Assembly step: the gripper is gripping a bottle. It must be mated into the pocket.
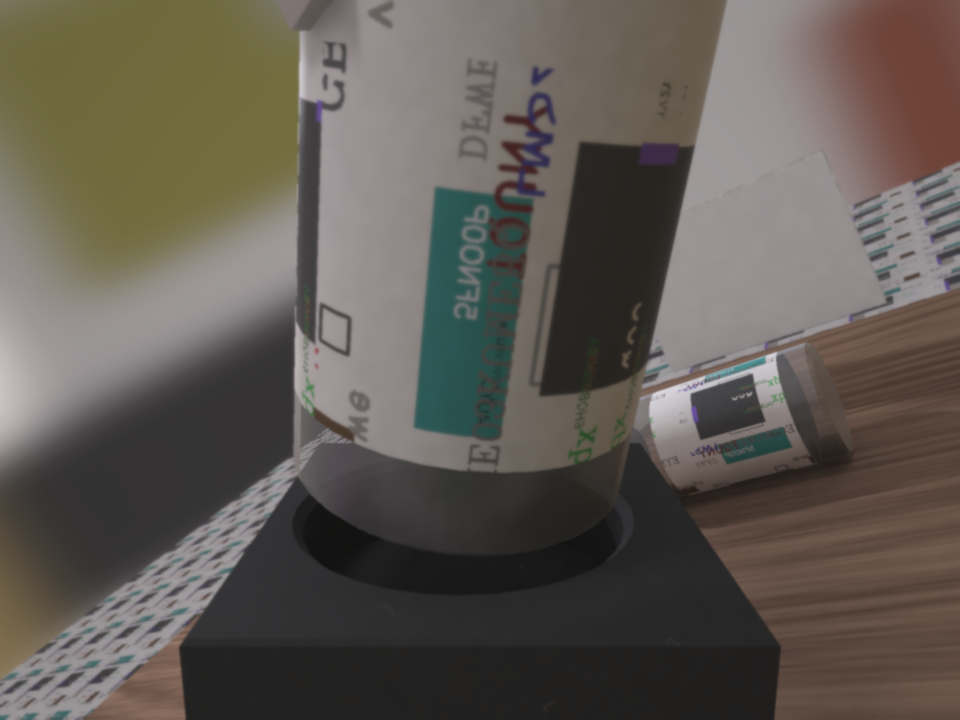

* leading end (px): (458, 460)
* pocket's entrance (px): (463, 507)
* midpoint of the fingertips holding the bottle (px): (523, 12)
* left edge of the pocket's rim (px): (306, 509)
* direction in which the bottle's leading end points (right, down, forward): [-0.11, 0.92, 0.38]
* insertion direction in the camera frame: [0.00, 0.98, 0.20]
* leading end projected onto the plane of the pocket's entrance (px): (458, 516)

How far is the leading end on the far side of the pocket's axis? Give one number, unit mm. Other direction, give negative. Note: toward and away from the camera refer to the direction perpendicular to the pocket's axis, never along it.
-4.5

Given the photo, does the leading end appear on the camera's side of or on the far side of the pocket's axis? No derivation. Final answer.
camera's side

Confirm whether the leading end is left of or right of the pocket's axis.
left

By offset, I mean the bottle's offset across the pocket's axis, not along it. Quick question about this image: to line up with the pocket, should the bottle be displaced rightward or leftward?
It should be displaced rightward.

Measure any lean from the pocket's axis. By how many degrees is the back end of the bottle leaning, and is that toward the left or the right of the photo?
6.2°, toward the right.

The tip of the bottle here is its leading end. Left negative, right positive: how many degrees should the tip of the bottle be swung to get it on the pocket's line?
6.2°

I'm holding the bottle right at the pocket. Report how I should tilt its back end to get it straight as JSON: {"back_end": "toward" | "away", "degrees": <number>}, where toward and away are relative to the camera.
{"back_end": "away", "degrees": 10.8}

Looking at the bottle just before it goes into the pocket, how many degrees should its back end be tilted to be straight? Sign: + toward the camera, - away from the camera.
-10.8°
